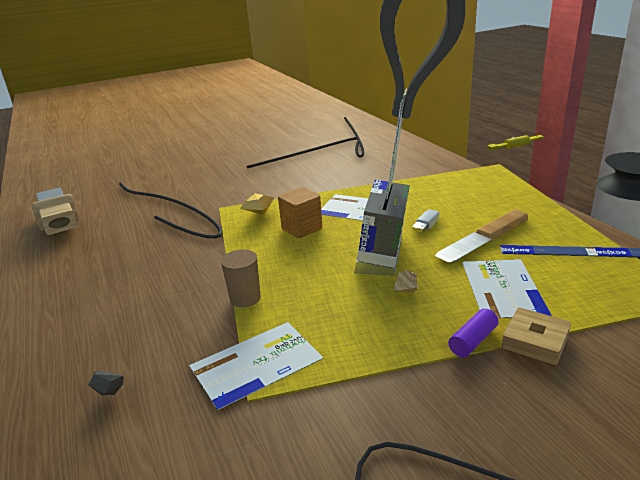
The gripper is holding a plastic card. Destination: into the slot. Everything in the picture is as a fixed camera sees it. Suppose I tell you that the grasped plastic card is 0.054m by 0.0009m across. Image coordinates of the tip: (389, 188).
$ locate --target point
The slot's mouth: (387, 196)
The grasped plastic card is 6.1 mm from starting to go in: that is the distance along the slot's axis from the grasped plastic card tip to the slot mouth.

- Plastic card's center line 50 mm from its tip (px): (397, 136)
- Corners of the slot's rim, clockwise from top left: (389, 184), (392, 184), (385, 210), (382, 209)
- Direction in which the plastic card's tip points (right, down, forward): [-0.08, 0.87, 0.49]
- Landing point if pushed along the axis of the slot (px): (388, 194)
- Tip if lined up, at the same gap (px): (388, 190)

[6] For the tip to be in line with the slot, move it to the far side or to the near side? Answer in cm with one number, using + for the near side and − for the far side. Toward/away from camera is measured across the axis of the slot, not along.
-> +0.57

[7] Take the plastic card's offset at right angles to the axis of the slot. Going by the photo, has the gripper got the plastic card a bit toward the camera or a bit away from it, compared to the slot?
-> A bit away from the camera, 5.7 mm.

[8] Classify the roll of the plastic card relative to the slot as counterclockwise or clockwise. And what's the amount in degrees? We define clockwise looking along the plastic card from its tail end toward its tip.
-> 0 degrees

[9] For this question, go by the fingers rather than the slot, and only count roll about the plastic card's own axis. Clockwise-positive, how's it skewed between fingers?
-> +7°

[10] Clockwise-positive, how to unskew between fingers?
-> -7°
